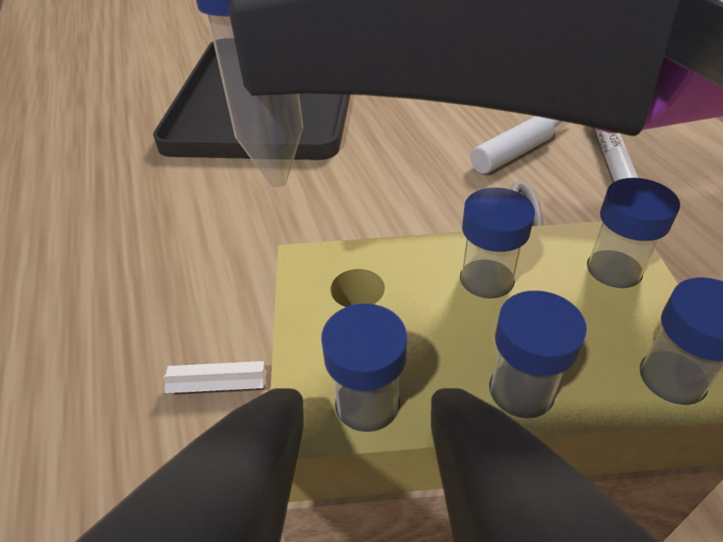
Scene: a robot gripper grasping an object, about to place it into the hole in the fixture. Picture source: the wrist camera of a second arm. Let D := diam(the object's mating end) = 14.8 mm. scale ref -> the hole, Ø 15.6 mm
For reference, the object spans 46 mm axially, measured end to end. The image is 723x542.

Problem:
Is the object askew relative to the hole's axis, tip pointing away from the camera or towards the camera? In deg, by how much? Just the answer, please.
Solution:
6 degrees towards
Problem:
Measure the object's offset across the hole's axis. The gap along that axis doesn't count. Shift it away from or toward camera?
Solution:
Away
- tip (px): (278, 183)
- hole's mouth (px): (357, 288)
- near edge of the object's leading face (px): (278, 187)
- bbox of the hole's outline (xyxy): [330, 268, 384, 308]
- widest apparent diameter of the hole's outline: 54 px
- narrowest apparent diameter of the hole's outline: 40 px
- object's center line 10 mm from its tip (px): (271, 143)
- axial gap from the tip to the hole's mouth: 40.2 mm
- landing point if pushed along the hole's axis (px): (298, 298)
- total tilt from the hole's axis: 6 degrees
